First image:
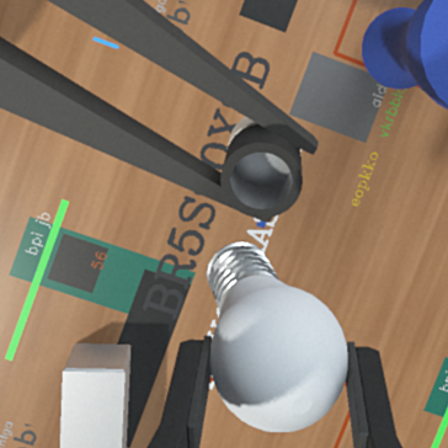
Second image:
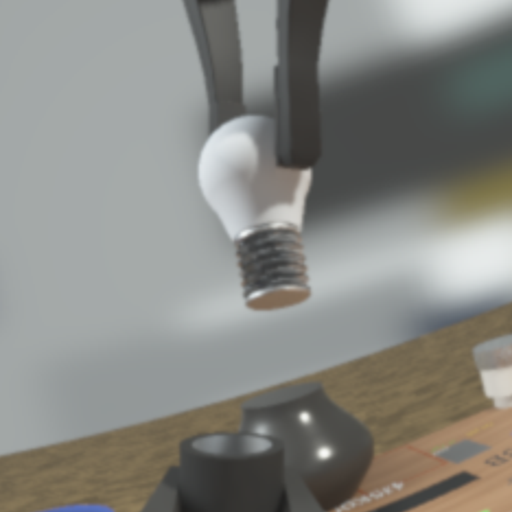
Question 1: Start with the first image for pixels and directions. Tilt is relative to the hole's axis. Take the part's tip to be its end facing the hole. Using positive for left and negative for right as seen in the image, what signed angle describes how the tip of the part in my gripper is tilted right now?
19°
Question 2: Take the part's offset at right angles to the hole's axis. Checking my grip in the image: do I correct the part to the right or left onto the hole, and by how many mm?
Right, 2.9 mm
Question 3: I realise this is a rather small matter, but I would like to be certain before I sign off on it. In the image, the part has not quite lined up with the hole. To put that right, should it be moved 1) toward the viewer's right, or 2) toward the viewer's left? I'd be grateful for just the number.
1
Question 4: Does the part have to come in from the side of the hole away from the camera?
Yes
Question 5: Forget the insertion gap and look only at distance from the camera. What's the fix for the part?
Move it toward the camera.
